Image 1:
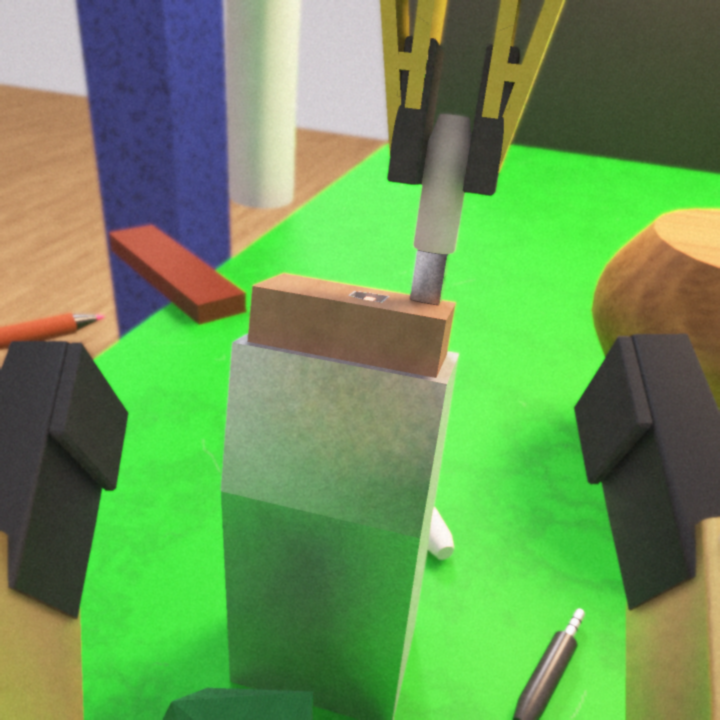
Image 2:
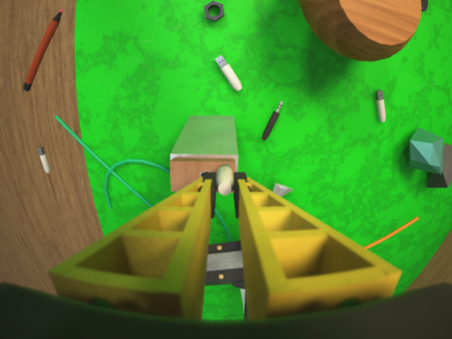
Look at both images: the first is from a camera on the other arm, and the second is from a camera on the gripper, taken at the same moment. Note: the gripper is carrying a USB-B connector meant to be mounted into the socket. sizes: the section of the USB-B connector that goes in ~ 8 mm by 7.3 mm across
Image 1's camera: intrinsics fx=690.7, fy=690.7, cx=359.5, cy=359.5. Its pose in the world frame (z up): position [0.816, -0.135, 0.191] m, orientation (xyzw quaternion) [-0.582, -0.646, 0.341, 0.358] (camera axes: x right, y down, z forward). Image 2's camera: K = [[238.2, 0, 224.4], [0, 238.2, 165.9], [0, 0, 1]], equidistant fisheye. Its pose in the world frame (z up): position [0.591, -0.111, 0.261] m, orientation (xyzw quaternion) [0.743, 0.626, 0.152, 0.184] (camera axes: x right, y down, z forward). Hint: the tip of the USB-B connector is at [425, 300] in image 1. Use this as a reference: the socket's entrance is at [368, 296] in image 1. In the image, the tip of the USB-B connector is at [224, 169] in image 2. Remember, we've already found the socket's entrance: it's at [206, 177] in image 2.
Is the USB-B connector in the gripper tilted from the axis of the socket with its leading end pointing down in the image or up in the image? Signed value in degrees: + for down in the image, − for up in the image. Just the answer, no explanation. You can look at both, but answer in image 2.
0
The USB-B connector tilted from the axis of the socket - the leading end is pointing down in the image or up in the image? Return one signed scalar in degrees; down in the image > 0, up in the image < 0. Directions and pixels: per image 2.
0
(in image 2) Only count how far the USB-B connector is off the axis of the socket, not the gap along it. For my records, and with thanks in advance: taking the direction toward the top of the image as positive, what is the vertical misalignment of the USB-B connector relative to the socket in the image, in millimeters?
+5.9 mm
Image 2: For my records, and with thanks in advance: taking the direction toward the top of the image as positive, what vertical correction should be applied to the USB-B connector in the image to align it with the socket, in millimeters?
-5.9 mm
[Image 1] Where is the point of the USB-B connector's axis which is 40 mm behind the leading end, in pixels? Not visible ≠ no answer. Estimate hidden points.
[453, 125]
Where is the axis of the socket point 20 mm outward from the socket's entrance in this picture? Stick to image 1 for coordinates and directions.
[380, 209]
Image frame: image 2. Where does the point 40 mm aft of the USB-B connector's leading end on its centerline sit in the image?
[224, 187]
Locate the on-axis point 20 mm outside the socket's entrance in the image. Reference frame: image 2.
[203, 186]
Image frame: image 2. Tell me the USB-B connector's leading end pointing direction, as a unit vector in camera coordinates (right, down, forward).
[0.00, -0.23, 0.97]
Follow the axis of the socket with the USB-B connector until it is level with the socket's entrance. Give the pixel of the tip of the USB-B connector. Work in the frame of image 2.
[224, 169]
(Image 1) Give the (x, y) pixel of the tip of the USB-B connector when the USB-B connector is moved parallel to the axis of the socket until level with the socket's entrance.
[425, 301]
